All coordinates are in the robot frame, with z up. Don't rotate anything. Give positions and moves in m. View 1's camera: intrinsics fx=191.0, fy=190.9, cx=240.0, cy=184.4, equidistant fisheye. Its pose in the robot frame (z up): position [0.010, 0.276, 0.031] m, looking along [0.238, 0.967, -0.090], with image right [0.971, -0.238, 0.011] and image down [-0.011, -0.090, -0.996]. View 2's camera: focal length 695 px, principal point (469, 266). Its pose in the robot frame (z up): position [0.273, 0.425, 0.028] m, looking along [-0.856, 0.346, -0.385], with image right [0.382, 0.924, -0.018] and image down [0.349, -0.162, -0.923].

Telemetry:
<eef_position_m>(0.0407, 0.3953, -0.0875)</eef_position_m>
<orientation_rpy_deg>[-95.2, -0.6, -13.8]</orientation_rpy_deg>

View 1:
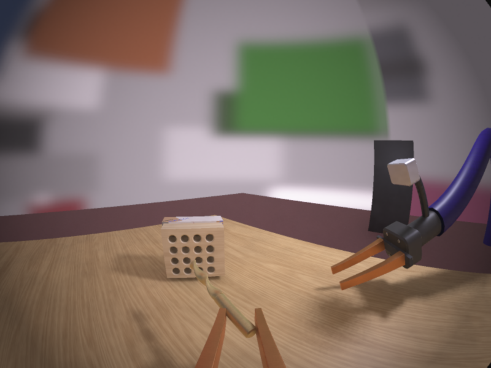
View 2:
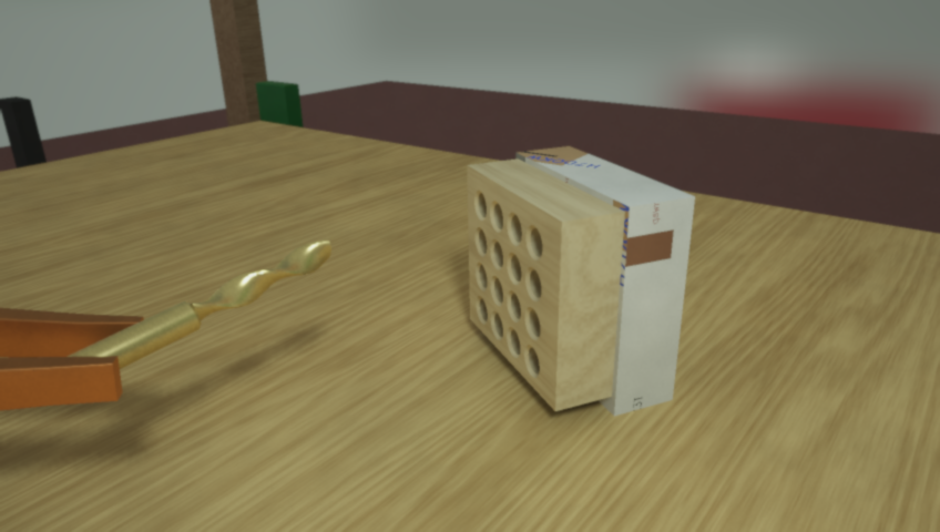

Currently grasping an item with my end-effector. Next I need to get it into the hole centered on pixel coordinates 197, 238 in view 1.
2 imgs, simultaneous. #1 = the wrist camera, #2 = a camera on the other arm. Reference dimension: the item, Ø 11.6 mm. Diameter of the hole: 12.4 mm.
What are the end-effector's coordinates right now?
(0.0407, 0.3953, -0.0875)

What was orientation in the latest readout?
[-95.2, -0.6, -13.8]
